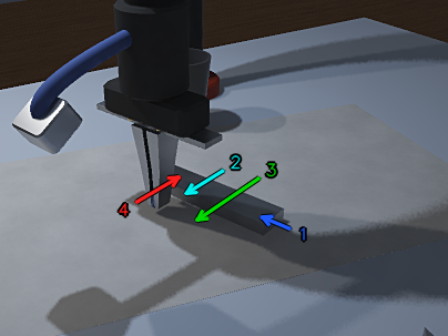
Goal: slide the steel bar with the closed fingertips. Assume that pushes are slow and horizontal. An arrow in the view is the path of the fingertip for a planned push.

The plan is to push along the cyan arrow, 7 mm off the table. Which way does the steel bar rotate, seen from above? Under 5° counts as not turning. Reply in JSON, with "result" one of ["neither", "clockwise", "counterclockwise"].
{"result": "counterclockwise"}
